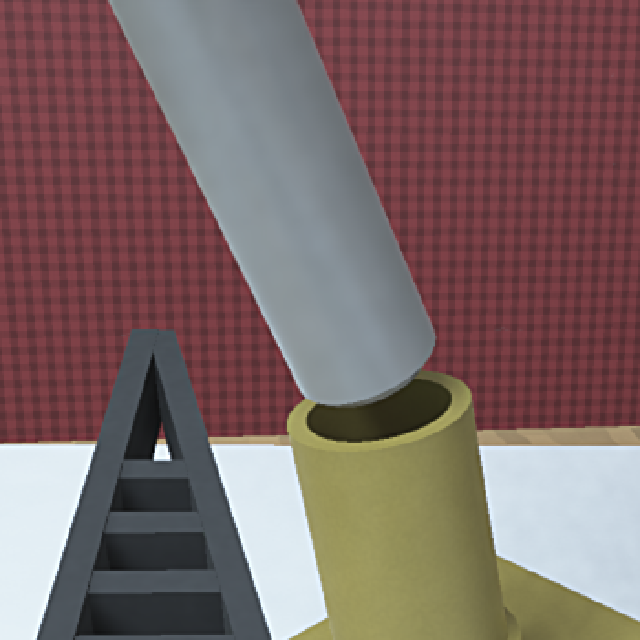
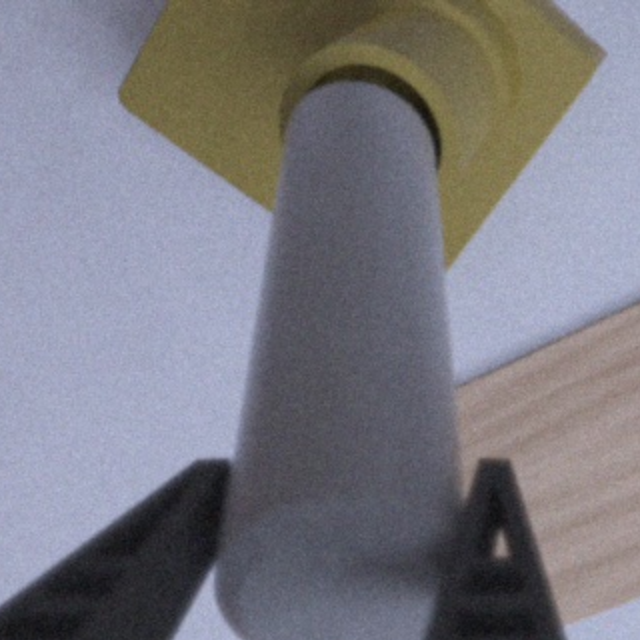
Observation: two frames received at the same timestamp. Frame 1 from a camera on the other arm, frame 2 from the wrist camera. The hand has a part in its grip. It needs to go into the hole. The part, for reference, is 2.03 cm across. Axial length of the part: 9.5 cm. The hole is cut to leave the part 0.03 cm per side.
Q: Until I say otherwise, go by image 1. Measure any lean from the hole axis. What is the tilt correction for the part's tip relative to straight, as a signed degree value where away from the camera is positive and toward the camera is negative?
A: -8°
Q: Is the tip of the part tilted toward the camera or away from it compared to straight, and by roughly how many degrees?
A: Away from the camera, 8°
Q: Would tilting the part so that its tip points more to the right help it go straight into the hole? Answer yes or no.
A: no
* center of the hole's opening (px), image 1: [378, 408]
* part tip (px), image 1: [372, 370]
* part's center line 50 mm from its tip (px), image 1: [222, 41]
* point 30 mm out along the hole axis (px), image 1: [341, 204]
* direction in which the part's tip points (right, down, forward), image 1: [0.32, 0.77, 0.56]
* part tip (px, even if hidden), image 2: [361, 148]
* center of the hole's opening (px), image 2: [370, 139]
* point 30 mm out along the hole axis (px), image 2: [315, 194]
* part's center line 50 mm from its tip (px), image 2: [355, 326]
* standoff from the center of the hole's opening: 5.9 mm
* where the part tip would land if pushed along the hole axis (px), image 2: [370, 139]
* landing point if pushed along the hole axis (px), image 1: [379, 408]
